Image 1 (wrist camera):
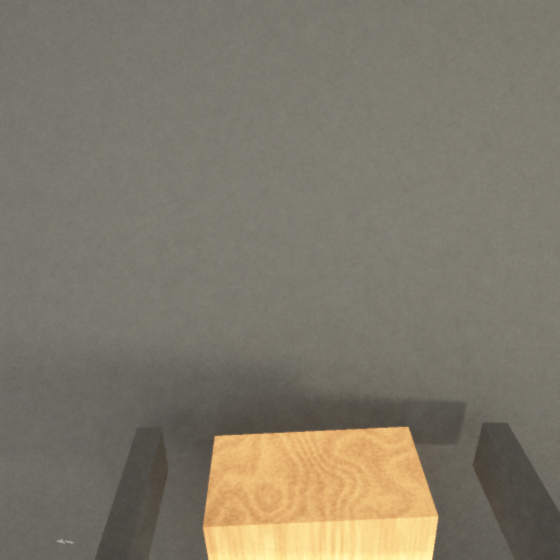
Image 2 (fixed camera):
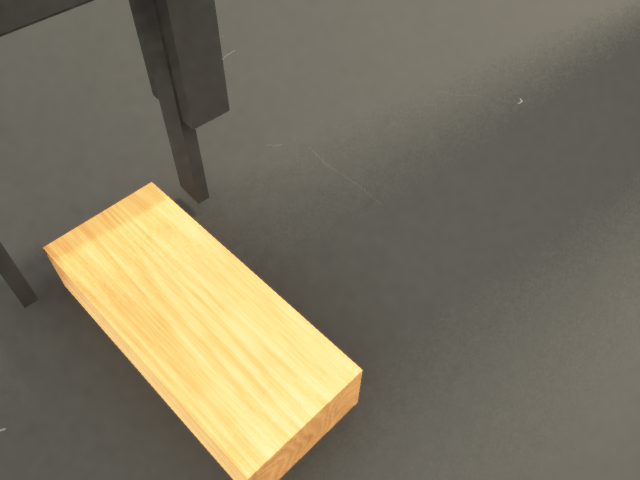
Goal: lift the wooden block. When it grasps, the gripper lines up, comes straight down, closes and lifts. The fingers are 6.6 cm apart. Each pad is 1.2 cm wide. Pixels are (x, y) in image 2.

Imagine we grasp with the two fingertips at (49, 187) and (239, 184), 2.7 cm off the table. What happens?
The fingers miss it, and close on air.
